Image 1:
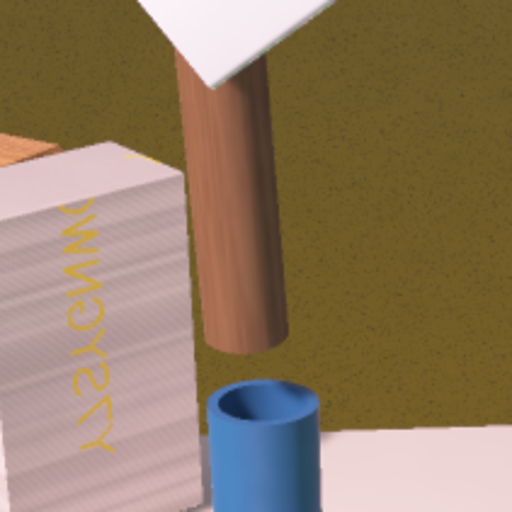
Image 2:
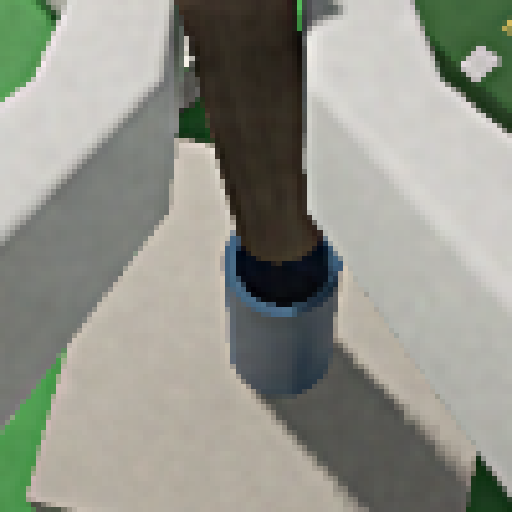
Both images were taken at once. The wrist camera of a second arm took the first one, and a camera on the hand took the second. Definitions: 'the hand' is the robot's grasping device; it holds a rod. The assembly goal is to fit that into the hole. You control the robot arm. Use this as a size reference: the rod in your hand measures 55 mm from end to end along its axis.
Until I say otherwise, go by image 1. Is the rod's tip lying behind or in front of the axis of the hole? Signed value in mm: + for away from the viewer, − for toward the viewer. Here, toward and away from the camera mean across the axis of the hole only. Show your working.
Image 1: leading end at [246, 334], hole at [263, 402]
Image 2: leading end at [279, 220], hole at [282, 261]
Let g be the gap along the axis, d the offset away from image 1's camera, and s the offset to the right in image 1
s ≈ -1.5 mm
In image 1 it looks 7.7 mm out along the axis: 0.91 g + 0.41 d = 7.7
In image 2 it looks -0.4 mm across the axis (right is positive): 1.0 d + 0.04 s = -0.4
Solving: g = 8.6 mm, d = -0.3 mm
Answer: -0.3
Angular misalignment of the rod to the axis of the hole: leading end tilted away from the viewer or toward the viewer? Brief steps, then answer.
Leading end at [246, 334]
20 mm back along its center line: [231, 168]
If it were straight, that would be at [239, 162]
The difference has a component of 4.8 px toward the viewer
At about 3.01 px/mm, that's 4.8 / 3.01 = 1.6 mm
Its upper end leans asin(1.6 / 20) = 5° that way, so its leading end points away from the viewer
Answer: Away
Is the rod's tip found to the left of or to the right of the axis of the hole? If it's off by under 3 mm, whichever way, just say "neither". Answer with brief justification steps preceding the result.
Leading end at [246, 334], hole at [263, 402]
Gap along the axis ≈ 8.6 mm
Pushed straight in, it lands at [250, 403]
Its miss has a component of 13.0 px to the left
Scale that way ≈ 8.82 px/mm
Offset = 13.0 / 8.82 = 1.5 mm
Answer: neither
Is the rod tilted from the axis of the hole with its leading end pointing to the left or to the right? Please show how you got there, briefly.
Leading end at [246, 334]
20 mm back along its center line: [231, 168]
If it were straight, that would be at [239, 162]
The difference has a component of 7.8 px to the left
At about 9.35 px/mm, that's 7.8 / 9.35 = 0.8 mm
Its upper end leans asin(0.8 / 20) = 2° that way, so its leading end points to the right
Answer: Right
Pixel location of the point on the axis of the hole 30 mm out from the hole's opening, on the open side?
[252, 148]
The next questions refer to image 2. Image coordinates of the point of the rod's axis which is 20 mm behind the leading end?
[263, 136]
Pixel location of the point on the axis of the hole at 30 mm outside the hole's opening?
[285, 152]
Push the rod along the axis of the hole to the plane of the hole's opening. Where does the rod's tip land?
[279, 248]
